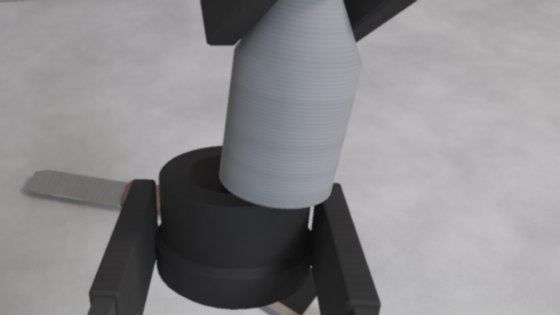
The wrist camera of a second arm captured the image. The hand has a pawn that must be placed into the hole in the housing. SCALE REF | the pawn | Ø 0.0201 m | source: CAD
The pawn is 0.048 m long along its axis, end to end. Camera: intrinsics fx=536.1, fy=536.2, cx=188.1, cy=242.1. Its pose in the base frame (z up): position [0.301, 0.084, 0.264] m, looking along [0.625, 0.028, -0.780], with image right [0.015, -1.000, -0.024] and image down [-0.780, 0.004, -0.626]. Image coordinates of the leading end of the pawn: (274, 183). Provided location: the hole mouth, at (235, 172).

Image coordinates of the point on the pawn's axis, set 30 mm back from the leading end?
(307, 3)
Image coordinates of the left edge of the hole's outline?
(187, 170)
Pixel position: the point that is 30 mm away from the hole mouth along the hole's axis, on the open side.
(239, 20)
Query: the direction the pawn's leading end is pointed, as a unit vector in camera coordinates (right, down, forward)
[-0.08, 0.84, 0.54]
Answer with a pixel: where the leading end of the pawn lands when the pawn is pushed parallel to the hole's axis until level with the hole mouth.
(272, 208)
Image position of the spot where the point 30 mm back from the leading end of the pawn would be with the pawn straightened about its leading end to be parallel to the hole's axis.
(287, 1)
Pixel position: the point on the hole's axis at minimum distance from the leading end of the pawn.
(236, 149)
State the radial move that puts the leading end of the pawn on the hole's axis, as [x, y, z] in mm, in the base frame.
[15.6, 6.0, -5.7]
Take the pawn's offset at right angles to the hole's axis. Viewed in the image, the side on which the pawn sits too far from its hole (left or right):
Right
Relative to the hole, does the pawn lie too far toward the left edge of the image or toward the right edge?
It lies too far toward the right edge.
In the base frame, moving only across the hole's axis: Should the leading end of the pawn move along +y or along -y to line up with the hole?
+y
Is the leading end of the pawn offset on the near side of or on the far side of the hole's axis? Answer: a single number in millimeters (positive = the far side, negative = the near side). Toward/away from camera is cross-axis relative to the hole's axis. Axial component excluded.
-15.9
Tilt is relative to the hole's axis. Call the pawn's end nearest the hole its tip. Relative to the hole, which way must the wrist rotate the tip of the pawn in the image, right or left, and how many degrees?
Right, 5.7 degrees
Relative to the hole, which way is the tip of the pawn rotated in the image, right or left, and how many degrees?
Left, 5.7 degrees
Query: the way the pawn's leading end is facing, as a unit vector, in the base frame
[-0.32, 0.10, -0.94]
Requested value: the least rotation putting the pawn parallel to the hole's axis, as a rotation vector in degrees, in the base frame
[-5, 1, 2]
